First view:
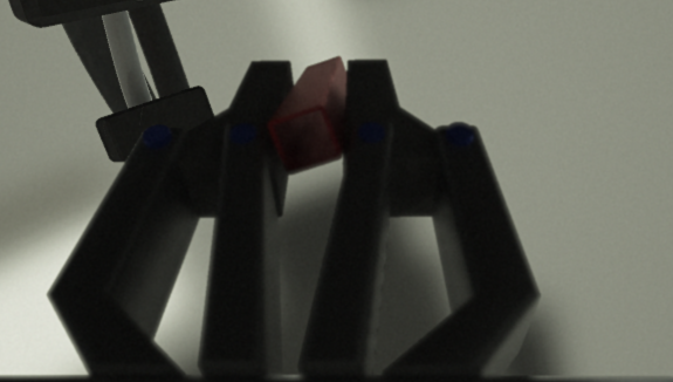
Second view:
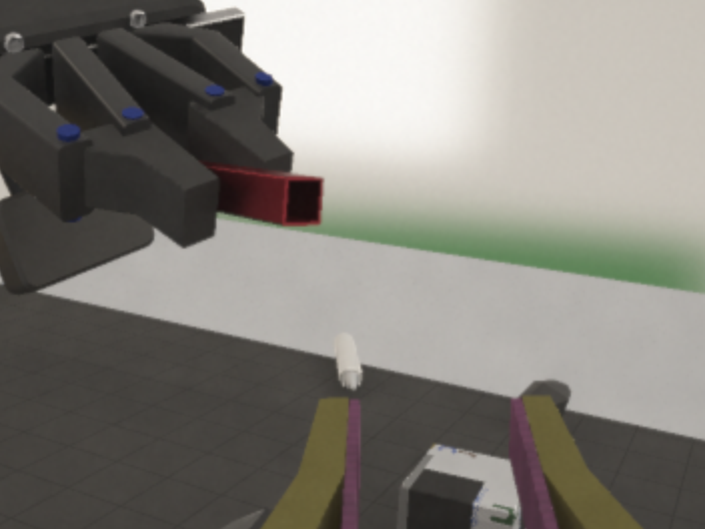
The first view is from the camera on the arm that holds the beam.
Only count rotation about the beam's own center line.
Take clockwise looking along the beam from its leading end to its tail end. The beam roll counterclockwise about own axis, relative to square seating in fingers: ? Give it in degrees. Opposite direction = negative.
-18

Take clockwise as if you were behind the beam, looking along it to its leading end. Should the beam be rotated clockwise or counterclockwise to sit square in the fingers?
Clockwise

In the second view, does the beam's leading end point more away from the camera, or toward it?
Toward

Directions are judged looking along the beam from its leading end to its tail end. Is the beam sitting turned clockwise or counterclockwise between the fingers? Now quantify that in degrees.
18 deg clockwise
